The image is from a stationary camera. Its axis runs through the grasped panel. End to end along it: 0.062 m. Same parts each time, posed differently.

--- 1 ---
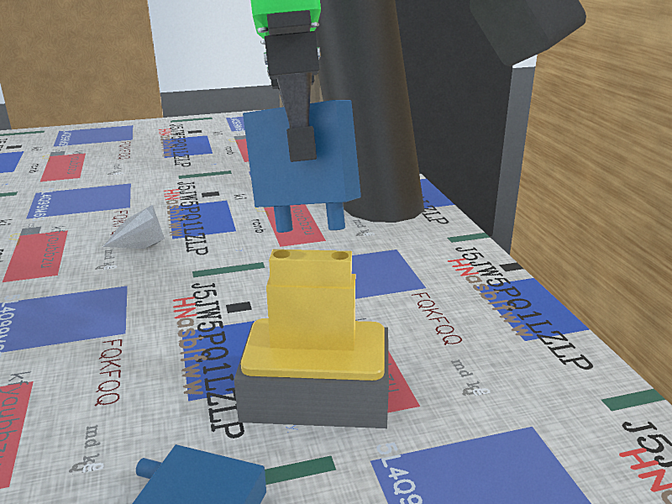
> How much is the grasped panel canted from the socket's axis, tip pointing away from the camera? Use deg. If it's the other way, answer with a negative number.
-18
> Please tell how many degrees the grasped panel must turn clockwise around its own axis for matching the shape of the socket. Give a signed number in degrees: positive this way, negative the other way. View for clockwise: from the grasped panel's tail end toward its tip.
-21
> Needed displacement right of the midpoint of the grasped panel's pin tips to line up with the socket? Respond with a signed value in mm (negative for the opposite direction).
-0.2
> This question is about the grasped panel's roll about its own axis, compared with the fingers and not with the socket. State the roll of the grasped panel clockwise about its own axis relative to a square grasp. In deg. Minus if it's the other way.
31
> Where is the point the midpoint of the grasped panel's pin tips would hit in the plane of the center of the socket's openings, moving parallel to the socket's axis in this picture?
(311, 254)

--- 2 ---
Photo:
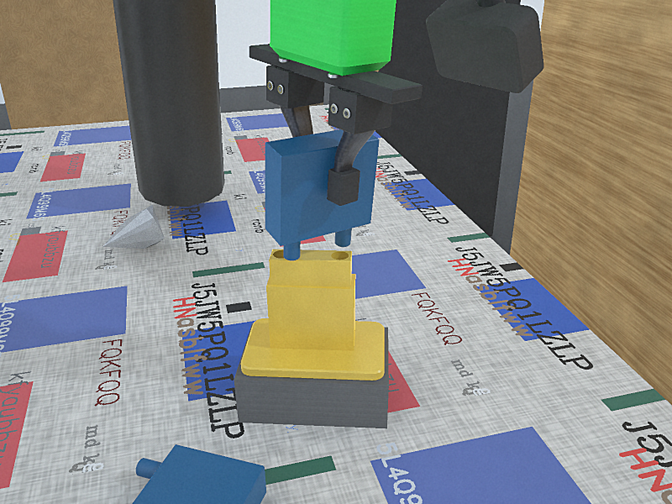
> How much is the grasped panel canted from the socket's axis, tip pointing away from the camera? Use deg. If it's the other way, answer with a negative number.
6
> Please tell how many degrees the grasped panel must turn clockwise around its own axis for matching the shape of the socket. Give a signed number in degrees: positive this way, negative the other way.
34
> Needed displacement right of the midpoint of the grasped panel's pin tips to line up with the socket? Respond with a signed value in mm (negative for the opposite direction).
-3.6
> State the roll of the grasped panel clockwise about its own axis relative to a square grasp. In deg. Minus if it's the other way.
12
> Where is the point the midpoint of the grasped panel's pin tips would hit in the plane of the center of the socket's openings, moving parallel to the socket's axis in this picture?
(317, 251)

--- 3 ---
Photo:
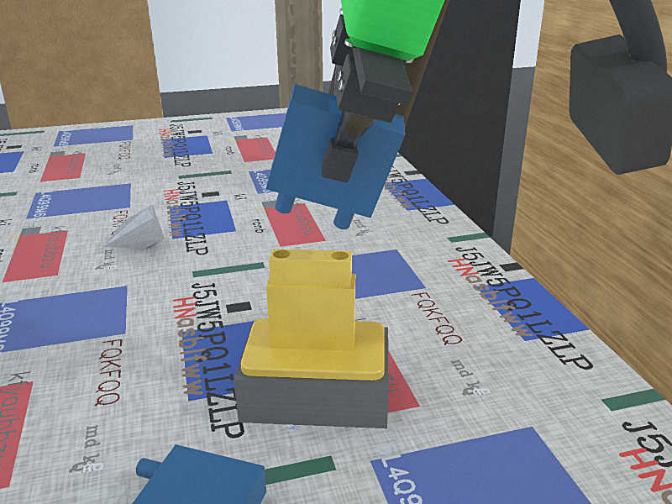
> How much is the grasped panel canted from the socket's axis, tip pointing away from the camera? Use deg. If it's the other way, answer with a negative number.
12
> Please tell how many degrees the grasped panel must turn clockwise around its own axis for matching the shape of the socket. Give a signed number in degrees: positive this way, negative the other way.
3
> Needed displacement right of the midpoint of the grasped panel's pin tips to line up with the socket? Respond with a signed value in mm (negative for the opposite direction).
-1.2
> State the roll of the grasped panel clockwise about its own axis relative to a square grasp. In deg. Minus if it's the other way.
6
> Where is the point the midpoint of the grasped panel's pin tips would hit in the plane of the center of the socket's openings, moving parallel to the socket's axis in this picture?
(313, 256)

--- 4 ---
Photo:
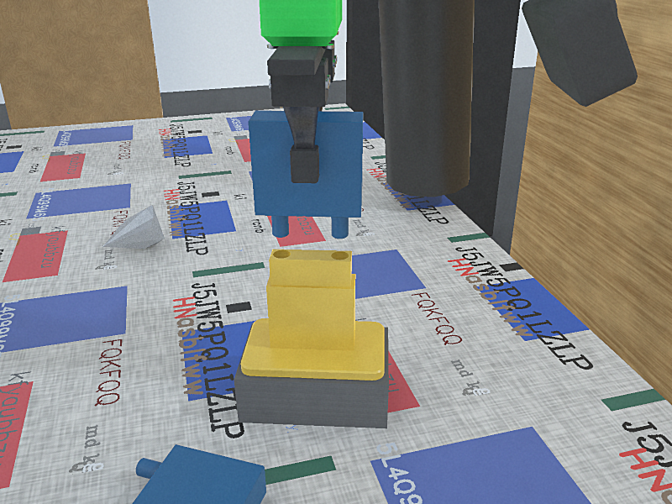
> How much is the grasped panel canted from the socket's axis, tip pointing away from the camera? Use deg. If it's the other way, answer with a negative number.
0
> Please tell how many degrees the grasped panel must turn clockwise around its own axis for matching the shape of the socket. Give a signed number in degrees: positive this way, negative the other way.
0
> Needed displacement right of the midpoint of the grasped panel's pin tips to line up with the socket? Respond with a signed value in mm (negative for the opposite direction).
0.0
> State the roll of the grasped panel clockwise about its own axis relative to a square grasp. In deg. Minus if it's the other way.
0
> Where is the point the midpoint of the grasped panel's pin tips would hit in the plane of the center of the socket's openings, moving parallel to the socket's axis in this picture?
(310, 254)

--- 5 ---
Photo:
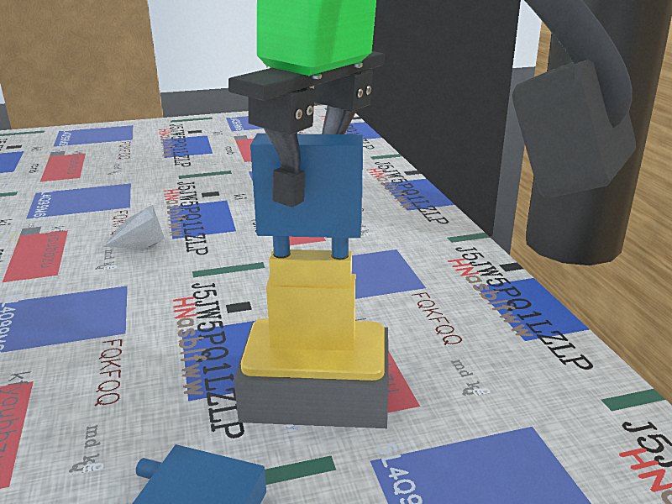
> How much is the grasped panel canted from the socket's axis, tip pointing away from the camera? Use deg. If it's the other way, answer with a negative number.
0
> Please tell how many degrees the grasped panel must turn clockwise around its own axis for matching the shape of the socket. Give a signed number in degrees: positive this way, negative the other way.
0
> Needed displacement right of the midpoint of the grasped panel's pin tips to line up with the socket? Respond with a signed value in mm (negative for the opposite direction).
0.0
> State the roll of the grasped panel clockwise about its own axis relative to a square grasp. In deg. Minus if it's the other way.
-29
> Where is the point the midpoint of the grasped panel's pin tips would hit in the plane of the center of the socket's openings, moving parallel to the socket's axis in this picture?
(310, 254)

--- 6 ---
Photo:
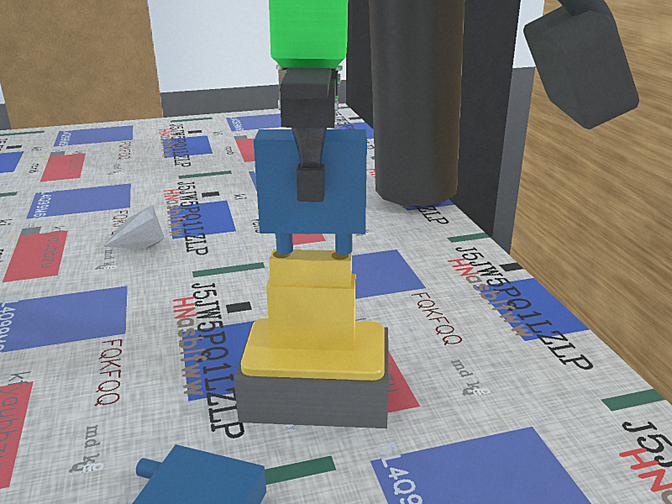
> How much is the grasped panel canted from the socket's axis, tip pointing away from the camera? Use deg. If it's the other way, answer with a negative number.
0
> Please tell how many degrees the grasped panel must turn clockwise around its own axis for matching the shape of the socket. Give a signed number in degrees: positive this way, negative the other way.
2
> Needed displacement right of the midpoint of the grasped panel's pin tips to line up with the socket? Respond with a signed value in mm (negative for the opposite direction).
-1.8
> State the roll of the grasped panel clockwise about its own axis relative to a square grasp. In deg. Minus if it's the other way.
0
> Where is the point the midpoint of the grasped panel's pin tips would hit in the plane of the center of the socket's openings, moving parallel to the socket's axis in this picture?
(314, 257)

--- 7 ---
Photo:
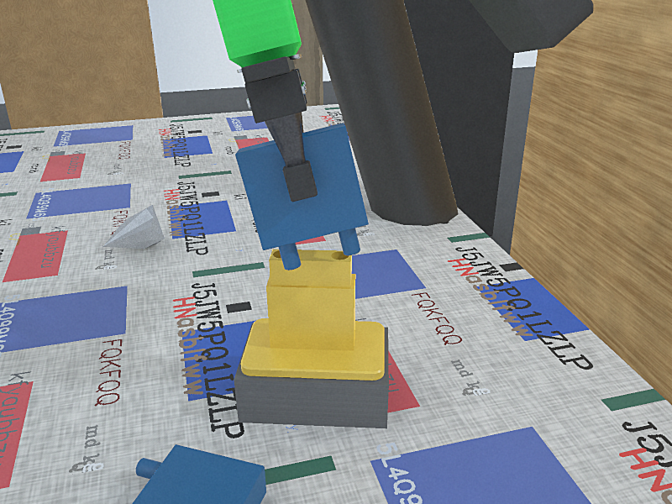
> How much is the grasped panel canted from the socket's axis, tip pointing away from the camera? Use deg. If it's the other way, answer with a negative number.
-11
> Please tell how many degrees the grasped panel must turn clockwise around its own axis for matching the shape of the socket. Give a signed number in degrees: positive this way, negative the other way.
7
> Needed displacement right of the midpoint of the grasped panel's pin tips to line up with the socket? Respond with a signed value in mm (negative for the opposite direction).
-6.0
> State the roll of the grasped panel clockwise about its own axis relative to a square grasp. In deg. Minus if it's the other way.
0
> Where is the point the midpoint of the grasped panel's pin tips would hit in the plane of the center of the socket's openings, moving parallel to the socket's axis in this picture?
(322, 268)

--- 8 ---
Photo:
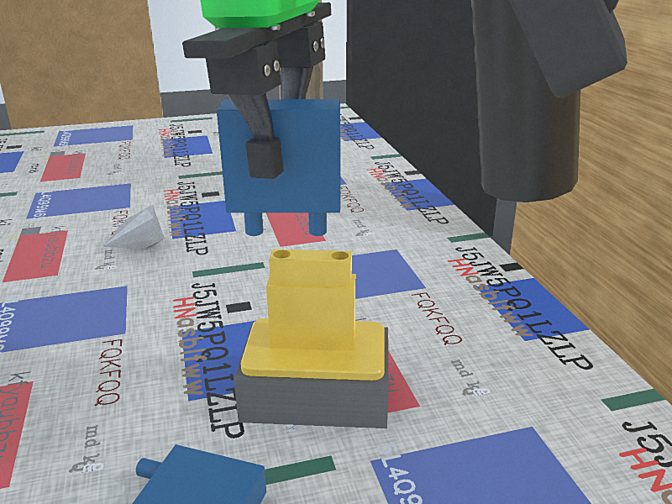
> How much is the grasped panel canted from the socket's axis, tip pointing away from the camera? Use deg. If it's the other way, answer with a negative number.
0
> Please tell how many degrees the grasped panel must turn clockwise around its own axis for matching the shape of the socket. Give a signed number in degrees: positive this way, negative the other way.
3
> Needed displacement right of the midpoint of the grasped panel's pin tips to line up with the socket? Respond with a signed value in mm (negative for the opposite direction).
11.9
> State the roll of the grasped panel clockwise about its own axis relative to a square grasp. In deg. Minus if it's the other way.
-20
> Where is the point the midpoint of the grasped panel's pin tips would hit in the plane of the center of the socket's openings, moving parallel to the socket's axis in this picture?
(288, 272)
